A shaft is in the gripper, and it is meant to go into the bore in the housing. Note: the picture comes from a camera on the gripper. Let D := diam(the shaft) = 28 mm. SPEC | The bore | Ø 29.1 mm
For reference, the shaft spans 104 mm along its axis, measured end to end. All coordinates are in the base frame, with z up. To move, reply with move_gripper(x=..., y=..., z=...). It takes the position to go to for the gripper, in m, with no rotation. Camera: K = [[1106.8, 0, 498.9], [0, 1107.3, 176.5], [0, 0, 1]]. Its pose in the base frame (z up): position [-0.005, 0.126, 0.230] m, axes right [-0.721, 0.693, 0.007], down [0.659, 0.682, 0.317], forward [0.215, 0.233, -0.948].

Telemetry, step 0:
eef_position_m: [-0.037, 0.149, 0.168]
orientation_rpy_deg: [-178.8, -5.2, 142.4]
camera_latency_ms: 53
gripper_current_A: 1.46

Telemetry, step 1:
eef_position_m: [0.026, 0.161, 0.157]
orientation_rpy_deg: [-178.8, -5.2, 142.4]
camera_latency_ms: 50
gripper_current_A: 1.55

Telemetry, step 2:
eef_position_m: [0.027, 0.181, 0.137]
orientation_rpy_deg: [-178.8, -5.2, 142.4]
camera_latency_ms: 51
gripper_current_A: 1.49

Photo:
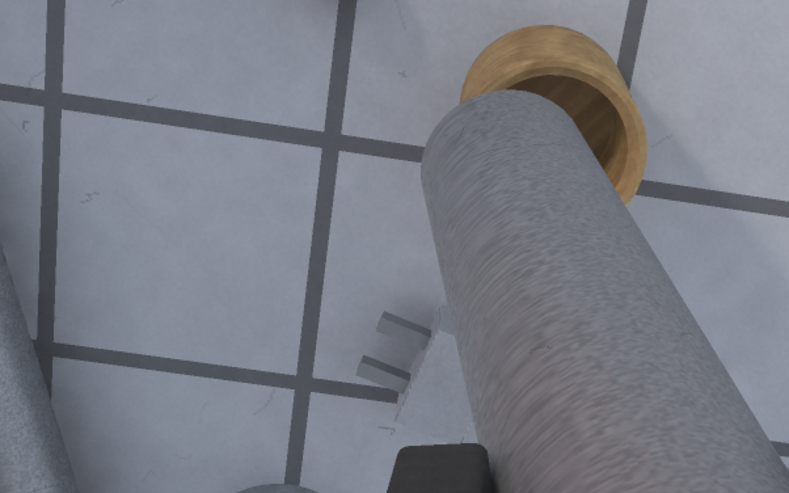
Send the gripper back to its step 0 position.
move_gripper(x=-0.037, y=0.149, z=0.168)
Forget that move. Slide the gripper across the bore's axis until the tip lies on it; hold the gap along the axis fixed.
move_gripper(x=0.023, y=0.190, z=0.137)
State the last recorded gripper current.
1.49 A
